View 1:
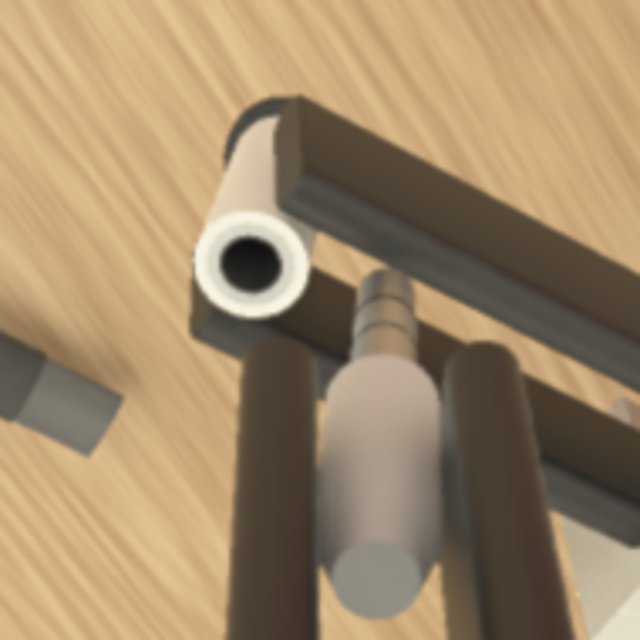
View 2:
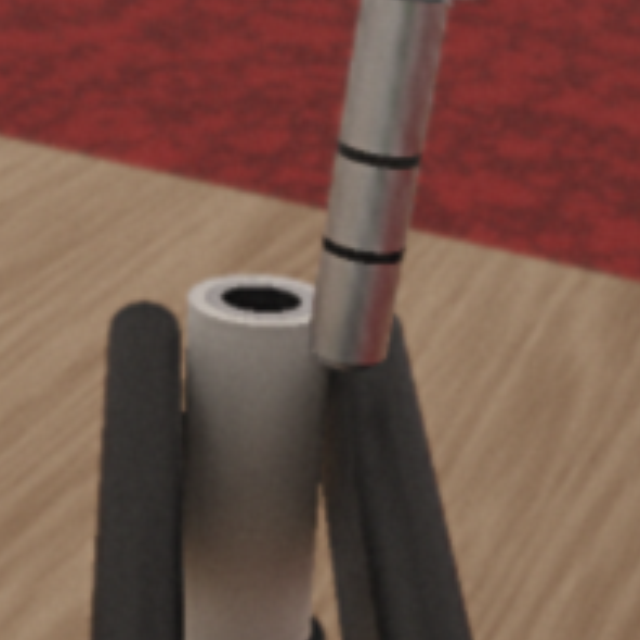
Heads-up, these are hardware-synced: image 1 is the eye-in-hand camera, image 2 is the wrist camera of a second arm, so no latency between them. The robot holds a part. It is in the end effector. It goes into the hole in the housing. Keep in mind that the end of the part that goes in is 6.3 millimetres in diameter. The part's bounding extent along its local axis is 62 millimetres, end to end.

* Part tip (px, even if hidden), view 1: (386, 292)
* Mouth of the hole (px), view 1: (250, 264)
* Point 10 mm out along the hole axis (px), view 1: (238, 303)
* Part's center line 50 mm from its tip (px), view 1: (378, 507)
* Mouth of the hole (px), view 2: (261, 299)
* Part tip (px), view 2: (344, 359)
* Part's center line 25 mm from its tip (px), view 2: (397, 46)
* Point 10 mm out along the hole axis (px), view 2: (268, 186)
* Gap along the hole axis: 0.3 mm
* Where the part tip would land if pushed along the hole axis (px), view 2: (343, 363)
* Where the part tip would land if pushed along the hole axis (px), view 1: (386, 290)
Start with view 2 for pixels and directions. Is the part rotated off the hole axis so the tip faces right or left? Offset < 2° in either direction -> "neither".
Left
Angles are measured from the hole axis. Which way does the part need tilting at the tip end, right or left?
Right
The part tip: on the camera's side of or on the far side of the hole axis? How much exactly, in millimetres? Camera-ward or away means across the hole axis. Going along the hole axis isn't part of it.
Camera's side, 13.3 mm
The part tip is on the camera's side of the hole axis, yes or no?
Yes
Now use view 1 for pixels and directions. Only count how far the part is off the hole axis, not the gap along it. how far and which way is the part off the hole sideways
15.0 mm right
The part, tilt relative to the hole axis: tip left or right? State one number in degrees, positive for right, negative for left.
-2
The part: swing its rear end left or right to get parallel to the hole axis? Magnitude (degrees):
Left, 2°
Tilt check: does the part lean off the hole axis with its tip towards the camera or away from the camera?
Away
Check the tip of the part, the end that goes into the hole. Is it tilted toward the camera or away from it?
Away from it
